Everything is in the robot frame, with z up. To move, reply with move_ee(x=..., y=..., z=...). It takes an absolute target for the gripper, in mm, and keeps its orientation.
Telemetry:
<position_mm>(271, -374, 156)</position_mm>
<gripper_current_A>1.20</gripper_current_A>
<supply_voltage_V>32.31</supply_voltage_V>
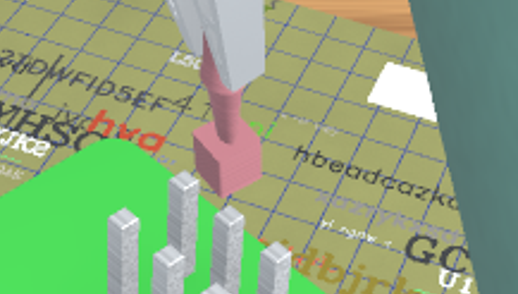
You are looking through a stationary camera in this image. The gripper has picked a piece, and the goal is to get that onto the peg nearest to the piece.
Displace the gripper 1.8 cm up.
move_ee(x=271, y=-374, z=174)

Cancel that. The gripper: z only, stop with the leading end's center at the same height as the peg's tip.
move_ee(x=271, y=-374, z=139)
